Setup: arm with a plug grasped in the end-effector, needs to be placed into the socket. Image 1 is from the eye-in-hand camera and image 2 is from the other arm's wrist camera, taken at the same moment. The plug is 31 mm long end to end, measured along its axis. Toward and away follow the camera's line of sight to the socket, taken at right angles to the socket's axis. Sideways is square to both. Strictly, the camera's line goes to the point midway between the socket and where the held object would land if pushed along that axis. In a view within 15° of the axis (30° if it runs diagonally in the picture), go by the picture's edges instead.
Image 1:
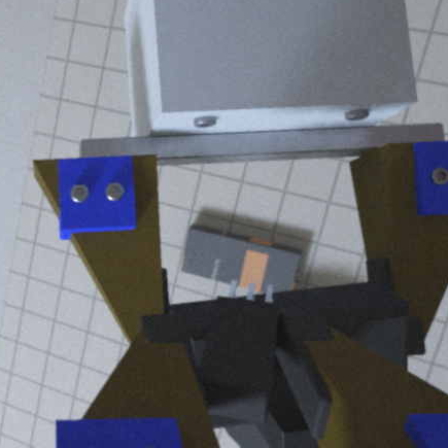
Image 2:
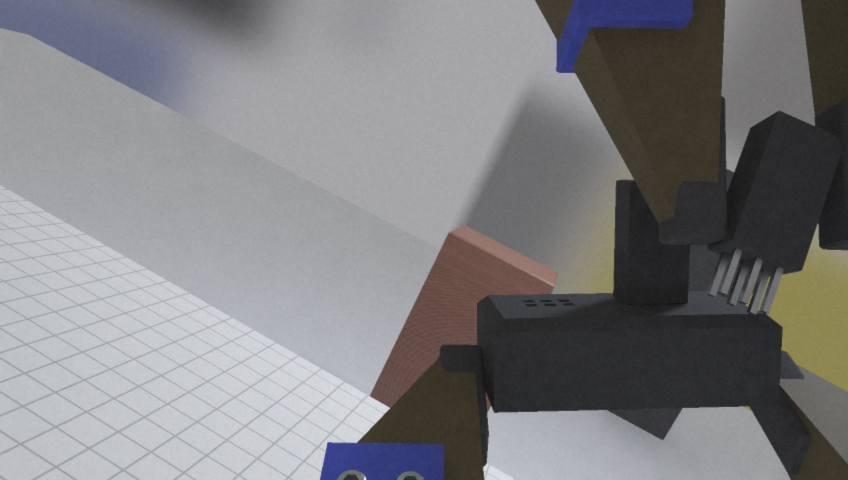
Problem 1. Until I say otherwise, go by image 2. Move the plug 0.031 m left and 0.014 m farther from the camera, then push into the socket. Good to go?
Not yet. Tilt the plug's rear end 18° left and 24° closer to the camera, pivoting on its leading end. Then make that move, and slide it straight in.
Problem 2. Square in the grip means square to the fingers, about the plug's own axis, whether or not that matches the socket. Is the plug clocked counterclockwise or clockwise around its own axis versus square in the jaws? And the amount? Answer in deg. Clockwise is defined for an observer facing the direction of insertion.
Counterclockwise, 7°
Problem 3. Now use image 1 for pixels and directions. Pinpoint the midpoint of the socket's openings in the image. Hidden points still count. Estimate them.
(357, 374)
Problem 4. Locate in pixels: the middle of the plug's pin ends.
(252, 291)
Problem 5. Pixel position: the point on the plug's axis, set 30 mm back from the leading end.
(231, 400)
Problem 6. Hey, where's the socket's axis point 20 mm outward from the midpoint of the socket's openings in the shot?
(408, 425)
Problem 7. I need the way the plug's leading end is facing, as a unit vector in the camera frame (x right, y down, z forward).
[0.35, -0.51, 0.78]
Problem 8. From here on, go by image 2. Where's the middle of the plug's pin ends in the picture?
(736, 303)
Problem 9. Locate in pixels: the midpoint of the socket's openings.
(548, 302)
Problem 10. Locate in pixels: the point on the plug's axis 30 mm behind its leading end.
(795, 134)
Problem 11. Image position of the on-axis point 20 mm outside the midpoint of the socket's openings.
(549, 197)
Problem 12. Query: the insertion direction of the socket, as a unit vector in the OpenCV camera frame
[0.01, 0.99, 0.12]
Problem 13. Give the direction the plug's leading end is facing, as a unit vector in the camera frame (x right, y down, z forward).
[-0.40, 0.90, -0.17]
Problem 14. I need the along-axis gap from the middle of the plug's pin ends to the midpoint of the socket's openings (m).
0.004 m
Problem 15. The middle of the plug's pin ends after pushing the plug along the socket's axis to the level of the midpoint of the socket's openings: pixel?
(735, 331)
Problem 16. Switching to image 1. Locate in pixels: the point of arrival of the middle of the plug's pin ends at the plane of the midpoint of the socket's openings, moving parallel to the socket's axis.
(245, 283)
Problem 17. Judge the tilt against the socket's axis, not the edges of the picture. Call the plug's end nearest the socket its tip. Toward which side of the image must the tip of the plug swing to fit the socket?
Left
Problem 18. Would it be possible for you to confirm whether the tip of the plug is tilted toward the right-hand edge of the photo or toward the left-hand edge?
It is tilted toward the right-hand edge.
